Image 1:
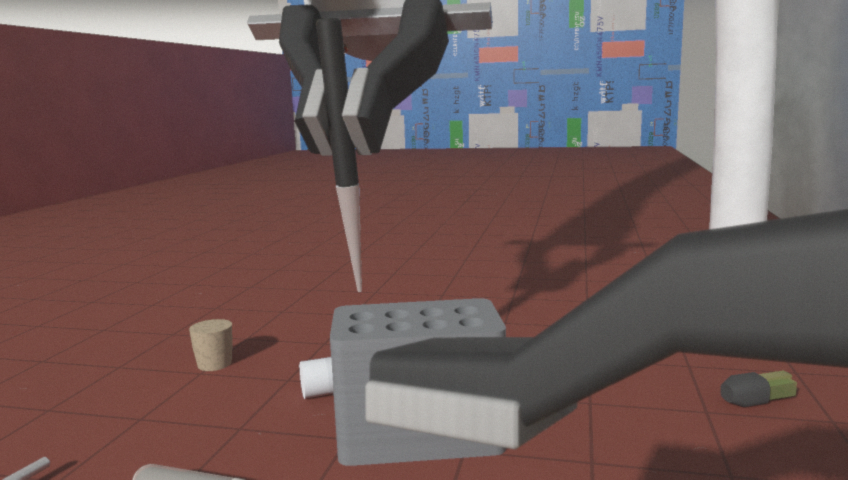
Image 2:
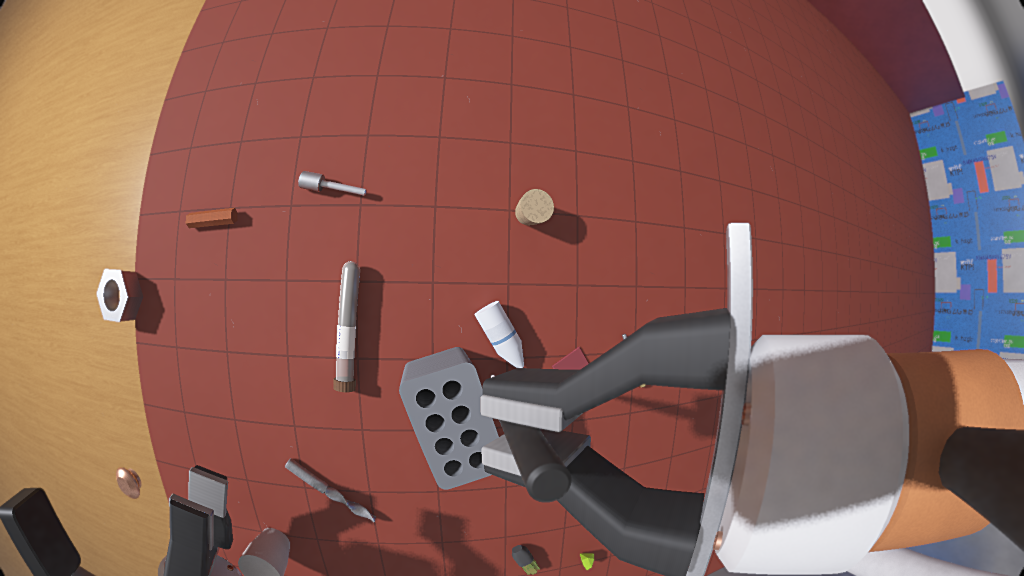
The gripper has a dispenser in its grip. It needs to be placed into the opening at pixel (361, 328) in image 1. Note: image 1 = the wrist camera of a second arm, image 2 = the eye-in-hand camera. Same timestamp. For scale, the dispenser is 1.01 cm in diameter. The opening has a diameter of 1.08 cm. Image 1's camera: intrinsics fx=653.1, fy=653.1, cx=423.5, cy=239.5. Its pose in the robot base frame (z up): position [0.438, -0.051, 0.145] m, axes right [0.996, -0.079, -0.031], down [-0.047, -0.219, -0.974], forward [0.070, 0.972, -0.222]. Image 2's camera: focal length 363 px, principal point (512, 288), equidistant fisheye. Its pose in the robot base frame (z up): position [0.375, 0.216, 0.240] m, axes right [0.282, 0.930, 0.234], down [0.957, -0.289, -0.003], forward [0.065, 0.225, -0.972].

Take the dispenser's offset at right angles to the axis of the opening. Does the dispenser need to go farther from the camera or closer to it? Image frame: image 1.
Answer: Closer to the camera, by 37 mm.

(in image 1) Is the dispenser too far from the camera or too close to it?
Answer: Too far from the camera, by 37 mm.

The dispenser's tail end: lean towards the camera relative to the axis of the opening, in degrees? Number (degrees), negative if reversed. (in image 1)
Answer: +4

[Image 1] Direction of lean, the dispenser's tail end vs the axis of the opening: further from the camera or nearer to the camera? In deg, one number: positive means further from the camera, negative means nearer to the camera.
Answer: -4

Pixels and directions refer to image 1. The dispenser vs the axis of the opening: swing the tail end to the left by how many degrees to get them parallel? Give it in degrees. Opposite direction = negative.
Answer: -3

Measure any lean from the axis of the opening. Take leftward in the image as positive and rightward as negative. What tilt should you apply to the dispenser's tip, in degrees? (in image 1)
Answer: 3°
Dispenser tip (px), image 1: (359, 291)
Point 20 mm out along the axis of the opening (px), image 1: (359, 280)
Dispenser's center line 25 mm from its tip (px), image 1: (353, 238)
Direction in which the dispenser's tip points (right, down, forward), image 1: [0.08, 0.95, 0.29]
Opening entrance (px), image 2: (425, 398)
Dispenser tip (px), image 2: (492, 376)
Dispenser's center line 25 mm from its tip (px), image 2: (498, 387)
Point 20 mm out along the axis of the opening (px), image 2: (426, 410)
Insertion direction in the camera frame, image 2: [-0.23, 0.00, 0.97]
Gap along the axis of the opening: 4 mm
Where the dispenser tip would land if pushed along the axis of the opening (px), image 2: (491, 374)
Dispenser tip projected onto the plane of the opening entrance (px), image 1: (360, 299)
